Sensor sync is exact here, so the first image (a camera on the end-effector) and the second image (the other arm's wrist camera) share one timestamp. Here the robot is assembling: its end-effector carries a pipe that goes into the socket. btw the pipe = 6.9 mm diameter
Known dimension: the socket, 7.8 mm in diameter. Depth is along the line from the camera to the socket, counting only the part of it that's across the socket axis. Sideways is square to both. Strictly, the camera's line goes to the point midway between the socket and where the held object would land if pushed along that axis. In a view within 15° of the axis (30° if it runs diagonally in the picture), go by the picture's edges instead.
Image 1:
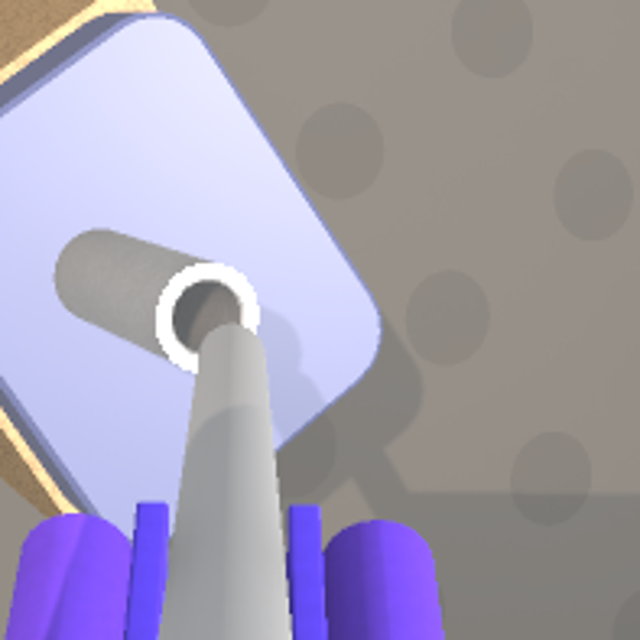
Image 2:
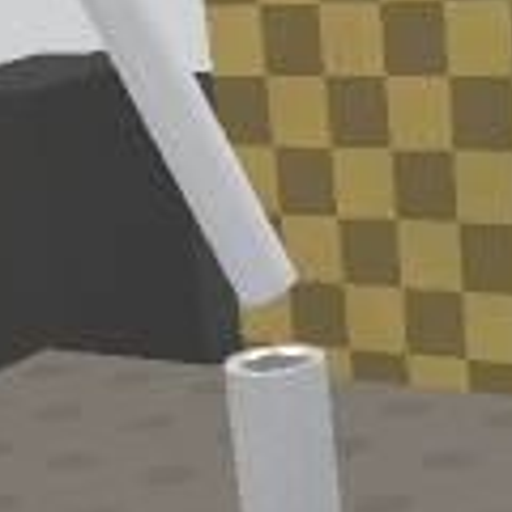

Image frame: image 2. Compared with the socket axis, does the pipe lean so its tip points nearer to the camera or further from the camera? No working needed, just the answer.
Further
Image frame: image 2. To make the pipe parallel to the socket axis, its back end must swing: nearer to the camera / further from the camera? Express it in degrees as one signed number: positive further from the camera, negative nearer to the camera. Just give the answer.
6
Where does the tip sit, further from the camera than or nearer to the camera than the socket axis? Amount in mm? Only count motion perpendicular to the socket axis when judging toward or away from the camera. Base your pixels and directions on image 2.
Nearer, 2.9 mm
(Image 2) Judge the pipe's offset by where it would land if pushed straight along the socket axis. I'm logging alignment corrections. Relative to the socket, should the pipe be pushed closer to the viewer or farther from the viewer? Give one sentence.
It should be pushed farther from the viewer.
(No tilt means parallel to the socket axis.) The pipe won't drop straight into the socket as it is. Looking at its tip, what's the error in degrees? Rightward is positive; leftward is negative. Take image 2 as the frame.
+20°
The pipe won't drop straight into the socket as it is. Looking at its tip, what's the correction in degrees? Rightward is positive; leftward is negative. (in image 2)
-20°
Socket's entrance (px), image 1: [207, 317]
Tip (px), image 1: [232, 357]
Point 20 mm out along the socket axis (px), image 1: [278, 345]
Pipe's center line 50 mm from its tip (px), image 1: [229, 449]
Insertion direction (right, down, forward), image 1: [-0.37, 0.03, 0.93]
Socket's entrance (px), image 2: [274, 360]
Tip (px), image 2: [269, 289]
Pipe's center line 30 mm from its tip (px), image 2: [141, 46]
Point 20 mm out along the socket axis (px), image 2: [255, 187]
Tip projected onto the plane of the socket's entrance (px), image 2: [277, 366]
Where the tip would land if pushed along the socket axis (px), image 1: [201, 344]
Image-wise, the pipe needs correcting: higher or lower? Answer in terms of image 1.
Higher
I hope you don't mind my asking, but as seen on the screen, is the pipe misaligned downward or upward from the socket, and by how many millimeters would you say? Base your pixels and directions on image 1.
Downward, 2.8 mm
